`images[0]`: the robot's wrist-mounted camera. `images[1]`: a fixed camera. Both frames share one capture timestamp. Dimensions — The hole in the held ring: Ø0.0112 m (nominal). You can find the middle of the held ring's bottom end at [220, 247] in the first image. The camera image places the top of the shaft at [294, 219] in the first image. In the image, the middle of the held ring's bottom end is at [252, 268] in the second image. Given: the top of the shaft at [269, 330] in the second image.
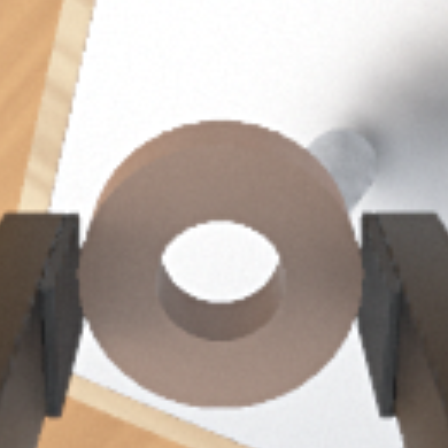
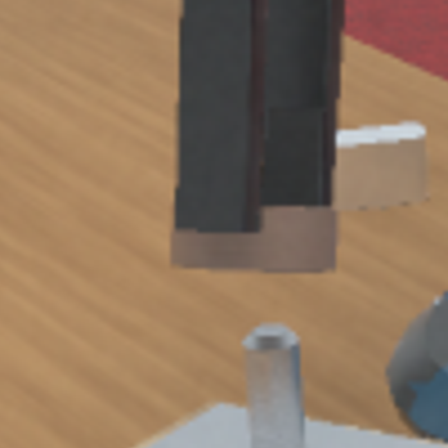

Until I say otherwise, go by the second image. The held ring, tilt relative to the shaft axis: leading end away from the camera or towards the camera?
Towards
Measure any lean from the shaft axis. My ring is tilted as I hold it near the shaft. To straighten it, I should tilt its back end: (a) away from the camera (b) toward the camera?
b
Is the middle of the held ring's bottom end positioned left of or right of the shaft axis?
Left
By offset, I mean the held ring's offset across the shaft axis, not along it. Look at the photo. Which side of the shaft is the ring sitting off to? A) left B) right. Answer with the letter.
A
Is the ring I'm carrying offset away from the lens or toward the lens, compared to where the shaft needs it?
It's offset toward the lens.
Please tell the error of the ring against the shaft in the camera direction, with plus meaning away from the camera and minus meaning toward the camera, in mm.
-3.6 mm
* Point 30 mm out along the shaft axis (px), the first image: [195, 333]
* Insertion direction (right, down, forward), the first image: [0.32, -0.27, 0.91]
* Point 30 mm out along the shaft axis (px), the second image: [256, 141]
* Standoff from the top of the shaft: 0.0115 m
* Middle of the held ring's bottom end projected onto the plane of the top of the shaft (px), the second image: [257, 339]
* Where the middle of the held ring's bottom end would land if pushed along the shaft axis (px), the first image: [256, 210]
